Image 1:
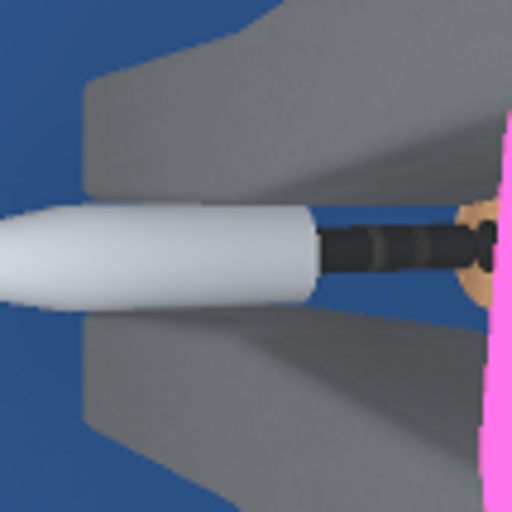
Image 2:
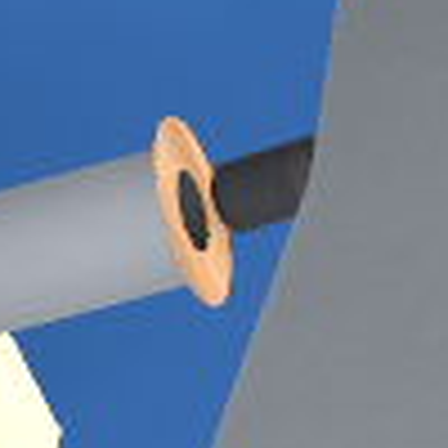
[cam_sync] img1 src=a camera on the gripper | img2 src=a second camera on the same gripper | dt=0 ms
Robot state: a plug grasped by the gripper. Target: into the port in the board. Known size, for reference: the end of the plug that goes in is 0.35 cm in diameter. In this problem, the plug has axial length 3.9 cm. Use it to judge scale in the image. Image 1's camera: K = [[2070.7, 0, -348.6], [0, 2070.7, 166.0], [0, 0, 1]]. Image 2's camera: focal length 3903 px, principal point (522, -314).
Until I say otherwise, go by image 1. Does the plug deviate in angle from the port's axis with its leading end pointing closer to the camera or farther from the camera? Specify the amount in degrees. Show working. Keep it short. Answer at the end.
If it were straight, the plug would be seen about 58° from end-on
It's seen about 60° from end-on
Its rear end leans 60 - 58 = 2° farther from the camera, so its leading end points closer to the camera
Answer: Closer, 2°

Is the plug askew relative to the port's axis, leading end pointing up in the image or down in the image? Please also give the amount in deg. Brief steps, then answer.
Leading end at (470, 245)
30 mm back along its center line: (87, 257)
If it were straight, that would be at (92, 248)
The difference has a component of 9.2 px down in the image
At about 13.79 px/mm, that's 9.2 / 13.79 = 0.7 mm
Its rear end leans asin(0.7 / 30) = 1° that way, so its leading end points up in the image
Answer: Up, 1°
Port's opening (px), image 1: (488, 245)
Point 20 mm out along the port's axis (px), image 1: (240, 247)
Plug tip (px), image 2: (219, 202)
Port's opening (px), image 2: (192, 210)
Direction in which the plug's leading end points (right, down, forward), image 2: [-0.93, 0.31, 0.17]
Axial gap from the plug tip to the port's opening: 1.4 mm
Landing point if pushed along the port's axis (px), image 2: (192, 209)
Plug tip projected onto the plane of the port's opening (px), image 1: (487, 245)
